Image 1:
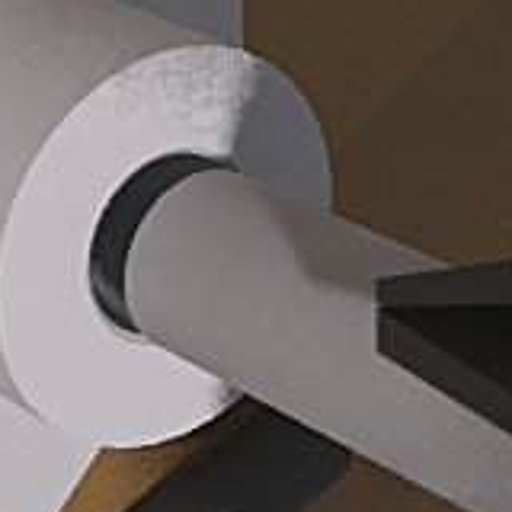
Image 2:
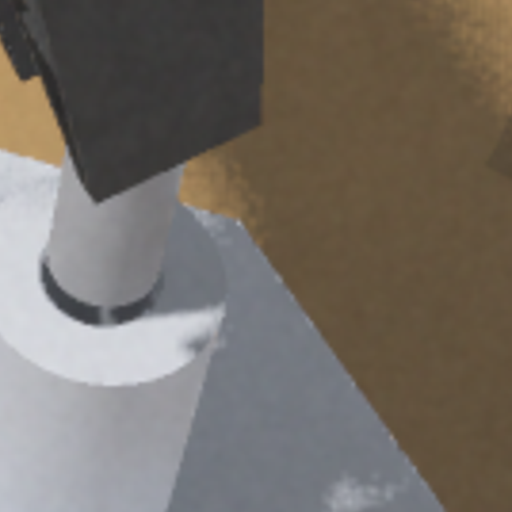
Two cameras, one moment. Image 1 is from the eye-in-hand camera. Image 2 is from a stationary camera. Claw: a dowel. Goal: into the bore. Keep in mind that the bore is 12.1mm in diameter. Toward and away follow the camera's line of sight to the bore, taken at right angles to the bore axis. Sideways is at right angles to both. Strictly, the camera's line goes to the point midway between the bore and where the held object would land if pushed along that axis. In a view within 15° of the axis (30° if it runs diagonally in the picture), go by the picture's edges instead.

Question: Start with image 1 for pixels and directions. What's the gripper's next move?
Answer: It's lined up and straight, so slide it straight in.
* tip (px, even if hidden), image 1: (187,253)
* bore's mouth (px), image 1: (172,245)
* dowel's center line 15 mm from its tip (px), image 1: (331,322)
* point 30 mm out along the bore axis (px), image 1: (476,394)
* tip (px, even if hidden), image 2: (101,266)
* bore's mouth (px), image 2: (99,274)
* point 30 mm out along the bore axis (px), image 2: (135,112)
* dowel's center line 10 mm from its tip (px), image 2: (112,214)
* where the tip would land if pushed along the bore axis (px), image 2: (99,274)
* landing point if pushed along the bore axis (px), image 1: (172,245)
